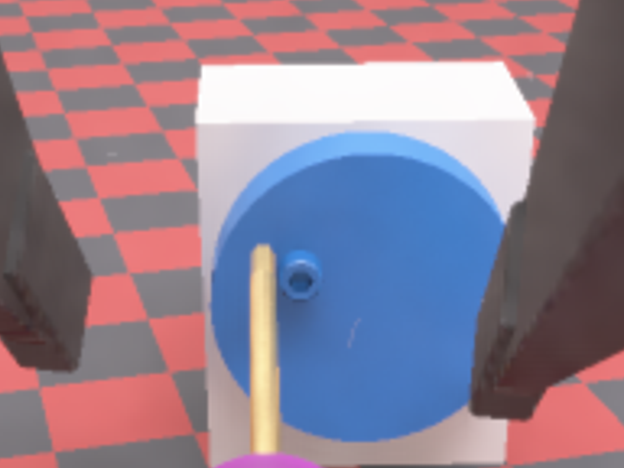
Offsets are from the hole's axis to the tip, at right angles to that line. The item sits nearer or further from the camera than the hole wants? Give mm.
Nearer, 5.3 mm.
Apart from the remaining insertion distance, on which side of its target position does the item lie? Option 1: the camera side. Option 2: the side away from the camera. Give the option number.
1
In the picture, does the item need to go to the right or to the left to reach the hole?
It needs to go to the right.
